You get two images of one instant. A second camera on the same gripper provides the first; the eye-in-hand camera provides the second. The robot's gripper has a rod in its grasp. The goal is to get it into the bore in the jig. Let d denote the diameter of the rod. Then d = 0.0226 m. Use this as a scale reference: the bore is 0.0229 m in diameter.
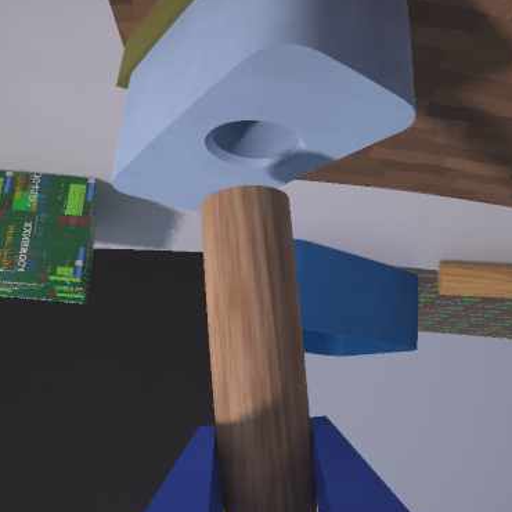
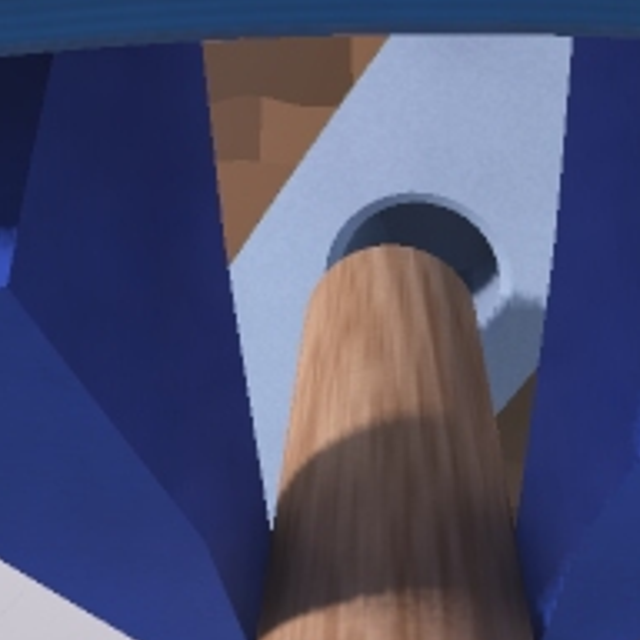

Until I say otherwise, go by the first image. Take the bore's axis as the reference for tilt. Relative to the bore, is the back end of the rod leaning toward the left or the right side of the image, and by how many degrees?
Toward the right side, 8.3 degrees
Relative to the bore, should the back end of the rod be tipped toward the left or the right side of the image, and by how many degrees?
Toward the left side, 8.3 degrees
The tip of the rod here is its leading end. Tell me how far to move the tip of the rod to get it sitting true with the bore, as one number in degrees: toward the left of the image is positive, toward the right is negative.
-8.3°
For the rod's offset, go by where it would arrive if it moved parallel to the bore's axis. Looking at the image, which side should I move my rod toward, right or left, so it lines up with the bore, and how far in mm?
Right, 1.5 mm
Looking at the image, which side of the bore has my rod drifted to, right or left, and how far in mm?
Left, 1.5 mm
